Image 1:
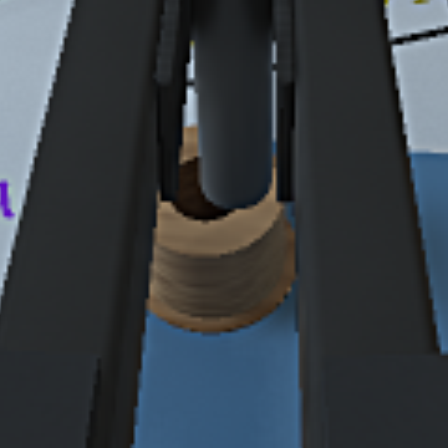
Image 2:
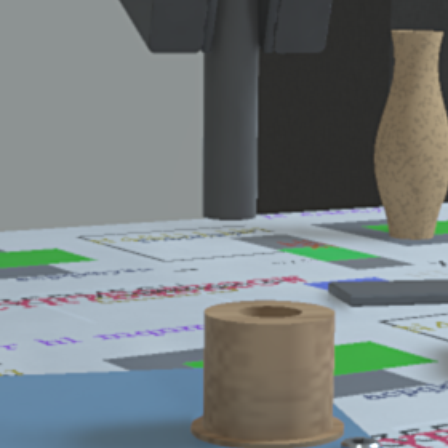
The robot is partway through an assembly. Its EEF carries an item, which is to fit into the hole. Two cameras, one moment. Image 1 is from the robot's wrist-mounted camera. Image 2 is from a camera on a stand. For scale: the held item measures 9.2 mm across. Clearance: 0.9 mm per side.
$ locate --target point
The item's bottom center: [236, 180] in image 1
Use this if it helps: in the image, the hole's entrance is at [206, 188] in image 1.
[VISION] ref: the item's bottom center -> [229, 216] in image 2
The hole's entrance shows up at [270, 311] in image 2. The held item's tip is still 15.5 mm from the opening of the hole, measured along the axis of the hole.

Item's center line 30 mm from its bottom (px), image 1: [232, 32]
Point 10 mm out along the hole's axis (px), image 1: [202, 150]
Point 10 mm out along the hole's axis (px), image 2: [271, 253]
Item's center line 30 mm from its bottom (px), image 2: [231, 41]
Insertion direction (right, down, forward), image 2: [-0.03, 0.99, 0.14]
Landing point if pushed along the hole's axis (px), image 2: [228, 304]
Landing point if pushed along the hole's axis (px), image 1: [239, 238]
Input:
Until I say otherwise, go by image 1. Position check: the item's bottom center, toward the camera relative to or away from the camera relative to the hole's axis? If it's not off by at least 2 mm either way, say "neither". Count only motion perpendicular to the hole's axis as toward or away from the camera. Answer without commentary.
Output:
Toward
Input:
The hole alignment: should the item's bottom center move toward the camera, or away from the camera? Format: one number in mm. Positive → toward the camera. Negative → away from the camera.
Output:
-8.7
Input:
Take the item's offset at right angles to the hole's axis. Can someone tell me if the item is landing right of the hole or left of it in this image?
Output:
It's landing right of it.
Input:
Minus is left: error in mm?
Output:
4.1 mm
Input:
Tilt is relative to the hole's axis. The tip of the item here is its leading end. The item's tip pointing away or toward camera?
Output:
toward
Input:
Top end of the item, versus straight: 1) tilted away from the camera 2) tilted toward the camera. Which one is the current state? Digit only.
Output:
1
